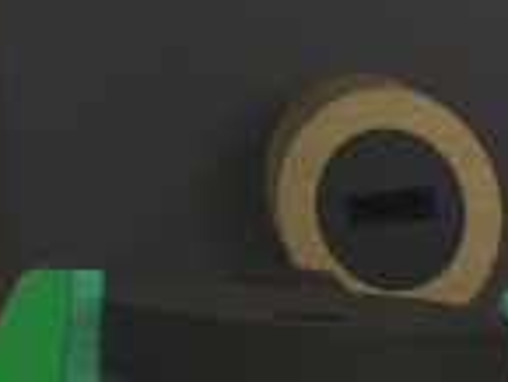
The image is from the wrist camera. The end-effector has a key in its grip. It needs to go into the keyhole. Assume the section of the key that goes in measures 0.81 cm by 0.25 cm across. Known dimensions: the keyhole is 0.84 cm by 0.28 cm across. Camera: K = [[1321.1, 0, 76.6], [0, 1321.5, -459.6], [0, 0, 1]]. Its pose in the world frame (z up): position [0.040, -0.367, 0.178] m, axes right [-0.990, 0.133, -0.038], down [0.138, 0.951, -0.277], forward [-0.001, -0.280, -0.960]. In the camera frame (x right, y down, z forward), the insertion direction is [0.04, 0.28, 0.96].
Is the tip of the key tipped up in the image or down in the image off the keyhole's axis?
Down
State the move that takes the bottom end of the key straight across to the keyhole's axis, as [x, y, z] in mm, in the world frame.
[-11.7, -2.5, 0.0]
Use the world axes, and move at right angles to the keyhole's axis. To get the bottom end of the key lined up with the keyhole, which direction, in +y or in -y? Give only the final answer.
-y
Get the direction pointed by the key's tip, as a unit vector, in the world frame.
[-0.05, 0.17, -0.98]
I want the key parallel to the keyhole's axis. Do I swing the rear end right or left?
Right
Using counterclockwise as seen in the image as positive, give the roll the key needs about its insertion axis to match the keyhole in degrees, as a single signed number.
10
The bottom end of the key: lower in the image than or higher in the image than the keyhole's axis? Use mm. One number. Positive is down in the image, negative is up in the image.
+4
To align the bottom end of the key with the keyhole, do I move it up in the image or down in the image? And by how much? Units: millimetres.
Up, 4 mm
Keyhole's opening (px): (390, 208)
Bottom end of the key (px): (284, 282)
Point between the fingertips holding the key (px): (298, 307)
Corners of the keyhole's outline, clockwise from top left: (343, 198), (431, 185), (437, 218), (349, 230)
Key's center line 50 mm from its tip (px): (313, 360)
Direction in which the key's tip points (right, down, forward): [0.11, 0.42, 0.90]
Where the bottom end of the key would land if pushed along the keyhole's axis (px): (272, 254)
